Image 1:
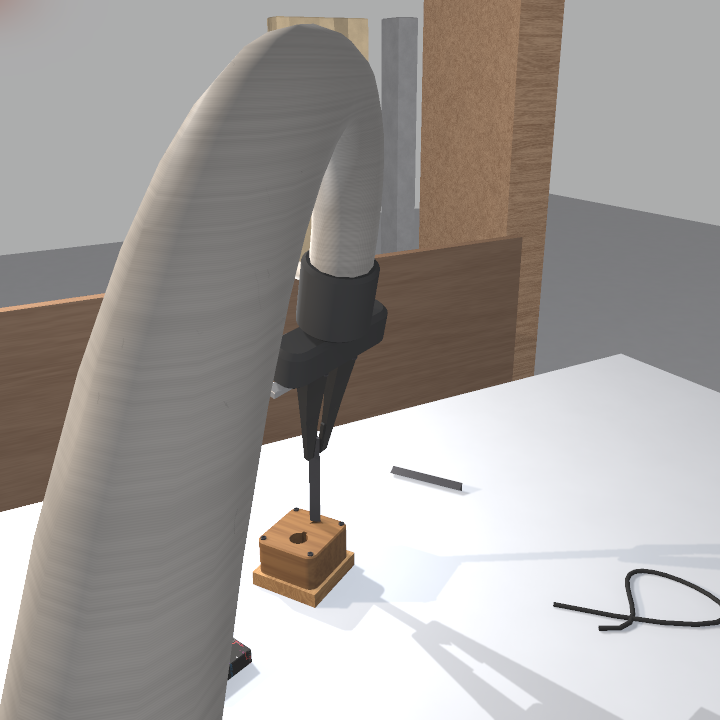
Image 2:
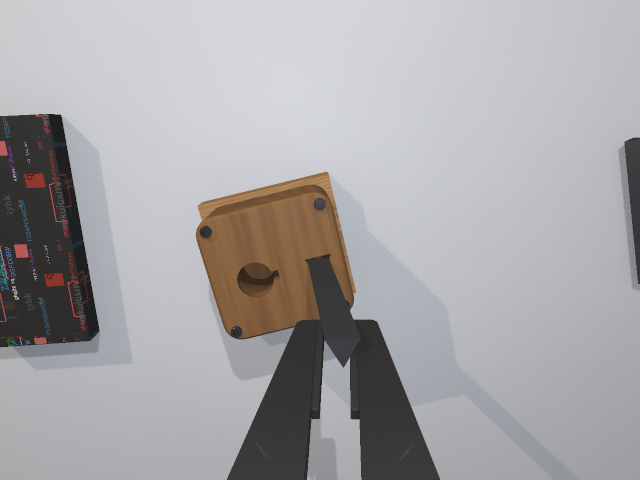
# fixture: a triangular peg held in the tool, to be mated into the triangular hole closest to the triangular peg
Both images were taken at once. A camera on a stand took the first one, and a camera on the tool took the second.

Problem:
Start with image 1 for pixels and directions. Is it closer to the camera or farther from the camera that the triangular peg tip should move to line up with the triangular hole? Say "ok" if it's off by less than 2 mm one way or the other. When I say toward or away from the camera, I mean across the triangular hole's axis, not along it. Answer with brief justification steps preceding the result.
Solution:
Image 1: tip at [315, 519], triangular hole at [316, 521]
Image 2: tip at [318, 264], triangular hole at [319, 264]
Let g be the gap along the axis, d the offset away from image 1's camera, and s the offset to the right in image 1
s ≈ -0.9 mm
In image 1 it looks 1.6 mm out along the axis: 0.83 g + 0.55 d = 1.6
In image 2 it looks -0.7 mm across the axis (right is positive): 0.8 d + 0.6 s = -0.7
Solving: g = 2.1 mm, d = -0.2 mm
So: ok
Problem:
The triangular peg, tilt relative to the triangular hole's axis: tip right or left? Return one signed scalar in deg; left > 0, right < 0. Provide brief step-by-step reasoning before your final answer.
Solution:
Tip at [315, 519]
50 mm back along its center line: [315, 470]
If it were straight, that would be at [314, 471]
The difference has a component of 1.2 px right
At about 1.13 px/mm, that's 1.2 / 1.13 = 1.1 mm
Its back end leans asin(1.1 / 50) = 1° that way, so its tip points left
So: 1
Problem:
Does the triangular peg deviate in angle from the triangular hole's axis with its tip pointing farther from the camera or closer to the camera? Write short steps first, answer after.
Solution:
If it were straight, the triangular peg would be seen about 57° from end-on
It's seen about 58° from end-on
Its back end leans 58 - 57 = 1° farther from the camera, so its tip points closer to the camera
So: Closer
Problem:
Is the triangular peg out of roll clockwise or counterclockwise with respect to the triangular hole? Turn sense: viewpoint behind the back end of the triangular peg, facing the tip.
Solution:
Clockwise
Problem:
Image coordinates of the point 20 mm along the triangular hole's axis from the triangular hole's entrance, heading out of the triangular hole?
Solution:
[316, 502]
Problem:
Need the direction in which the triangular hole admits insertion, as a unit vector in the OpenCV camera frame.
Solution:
[0.01, 0.93, 0.37]
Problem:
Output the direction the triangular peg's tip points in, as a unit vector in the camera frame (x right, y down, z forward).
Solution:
[-0.01, 0.94, 0.34]
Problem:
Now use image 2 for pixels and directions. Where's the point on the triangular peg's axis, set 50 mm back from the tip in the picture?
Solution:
[330, 305]
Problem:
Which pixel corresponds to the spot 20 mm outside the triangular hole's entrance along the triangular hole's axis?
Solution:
[322, 278]
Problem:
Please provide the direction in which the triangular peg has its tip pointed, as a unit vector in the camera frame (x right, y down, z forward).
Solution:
[-0.09, -0.22, 0.97]
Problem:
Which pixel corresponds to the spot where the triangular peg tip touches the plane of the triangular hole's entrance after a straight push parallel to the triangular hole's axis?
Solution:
[317, 263]
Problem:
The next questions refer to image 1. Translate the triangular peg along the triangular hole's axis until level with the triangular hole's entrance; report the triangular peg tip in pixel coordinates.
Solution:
[315, 521]
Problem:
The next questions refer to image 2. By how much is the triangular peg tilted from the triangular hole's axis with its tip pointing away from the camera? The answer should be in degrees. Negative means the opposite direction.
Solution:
0
